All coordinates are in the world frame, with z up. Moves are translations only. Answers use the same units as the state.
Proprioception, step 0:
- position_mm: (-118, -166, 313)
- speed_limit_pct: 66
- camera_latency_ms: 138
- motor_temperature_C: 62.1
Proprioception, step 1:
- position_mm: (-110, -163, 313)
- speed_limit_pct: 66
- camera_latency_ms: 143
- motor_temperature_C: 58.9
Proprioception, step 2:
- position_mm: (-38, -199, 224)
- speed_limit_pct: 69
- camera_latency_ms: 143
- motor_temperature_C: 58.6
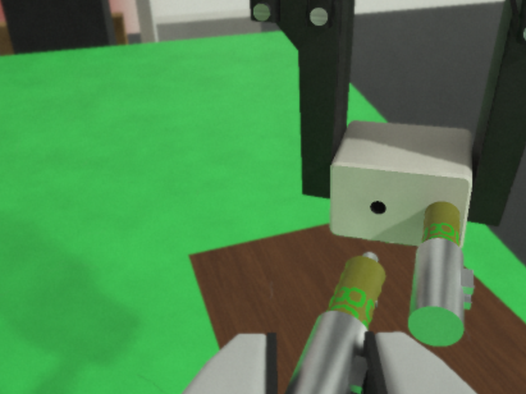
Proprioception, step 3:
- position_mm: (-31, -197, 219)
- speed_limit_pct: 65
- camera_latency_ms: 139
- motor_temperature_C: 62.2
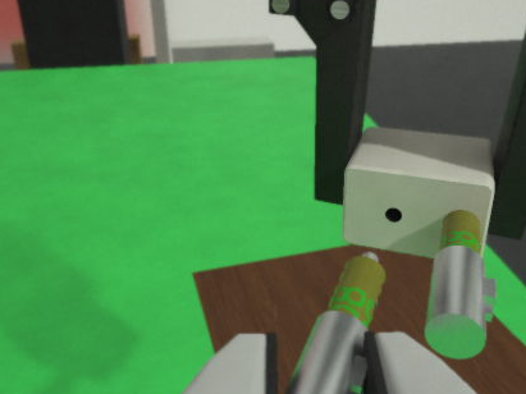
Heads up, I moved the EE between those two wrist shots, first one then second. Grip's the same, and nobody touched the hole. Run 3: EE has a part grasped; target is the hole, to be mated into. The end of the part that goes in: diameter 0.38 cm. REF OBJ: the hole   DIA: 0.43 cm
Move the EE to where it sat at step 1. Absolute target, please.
(-110, -163, 313)
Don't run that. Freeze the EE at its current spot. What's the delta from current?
(0, 0, 0)
